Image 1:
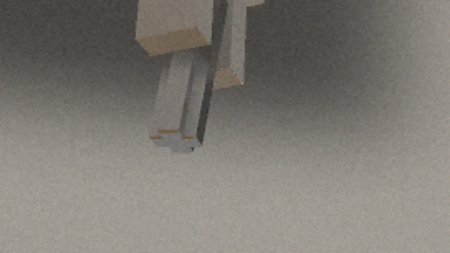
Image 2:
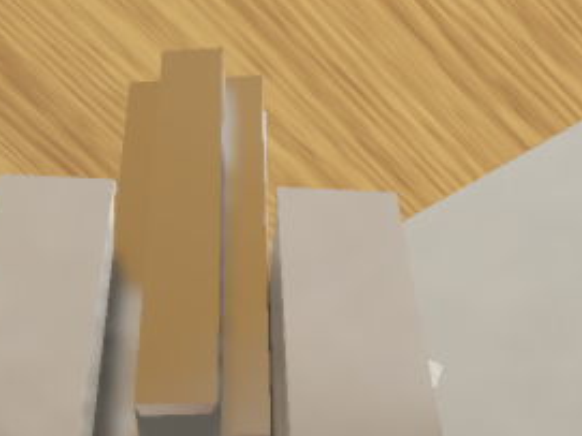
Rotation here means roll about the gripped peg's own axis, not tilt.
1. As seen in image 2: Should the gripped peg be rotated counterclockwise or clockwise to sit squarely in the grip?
clockwise
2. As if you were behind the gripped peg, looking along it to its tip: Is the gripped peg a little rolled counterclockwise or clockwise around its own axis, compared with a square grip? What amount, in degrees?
counterclockwise, 6.9 degrees
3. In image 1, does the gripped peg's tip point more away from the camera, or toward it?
toward
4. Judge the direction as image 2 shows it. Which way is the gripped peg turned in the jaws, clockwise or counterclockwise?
counterclockwise
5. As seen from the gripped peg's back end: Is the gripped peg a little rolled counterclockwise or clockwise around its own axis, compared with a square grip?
counterclockwise
